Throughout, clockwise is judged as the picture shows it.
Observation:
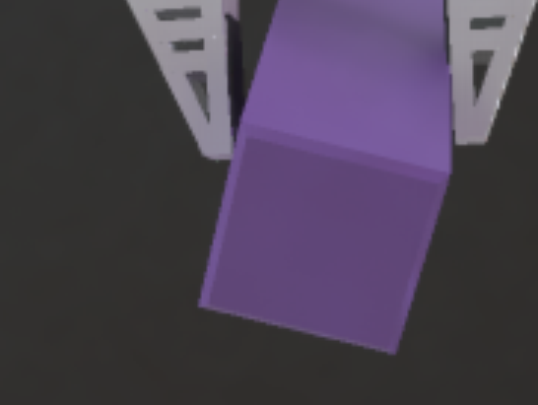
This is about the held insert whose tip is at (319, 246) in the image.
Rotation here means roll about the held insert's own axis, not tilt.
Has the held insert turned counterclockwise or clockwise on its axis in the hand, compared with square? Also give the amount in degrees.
19 degrees clockwise
